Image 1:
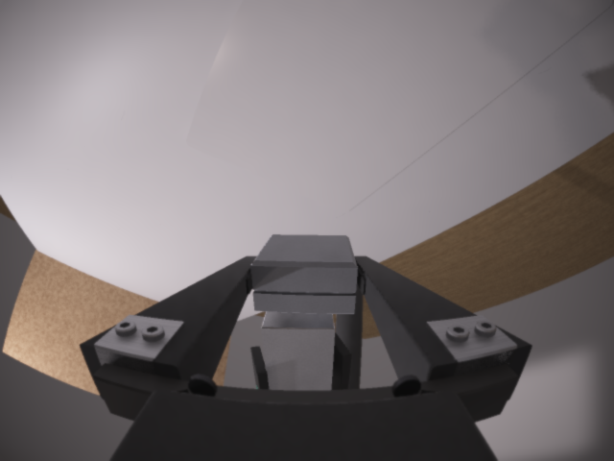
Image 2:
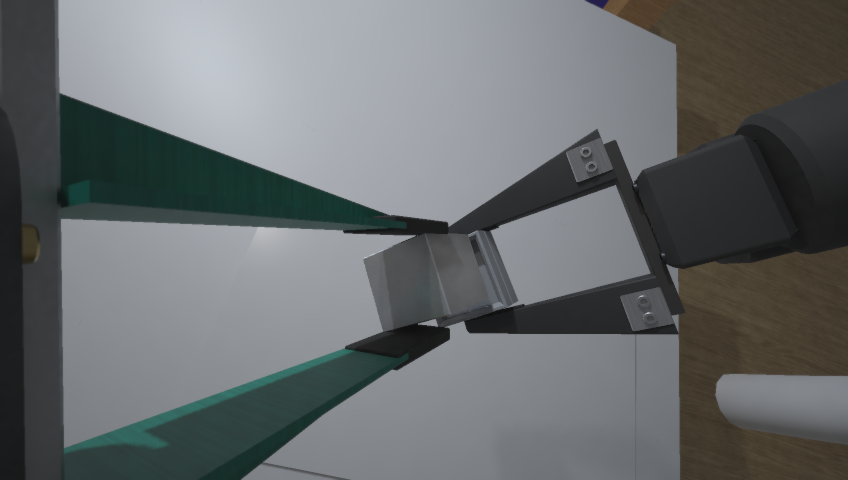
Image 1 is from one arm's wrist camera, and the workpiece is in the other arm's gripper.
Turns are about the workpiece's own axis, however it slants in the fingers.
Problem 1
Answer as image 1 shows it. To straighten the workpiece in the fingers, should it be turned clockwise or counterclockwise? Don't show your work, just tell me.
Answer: Counterclockwise
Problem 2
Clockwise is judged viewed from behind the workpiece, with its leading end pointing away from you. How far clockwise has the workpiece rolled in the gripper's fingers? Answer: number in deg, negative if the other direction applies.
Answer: -18.4
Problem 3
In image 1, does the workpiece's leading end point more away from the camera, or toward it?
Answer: Toward
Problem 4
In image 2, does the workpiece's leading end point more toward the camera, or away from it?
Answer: Away
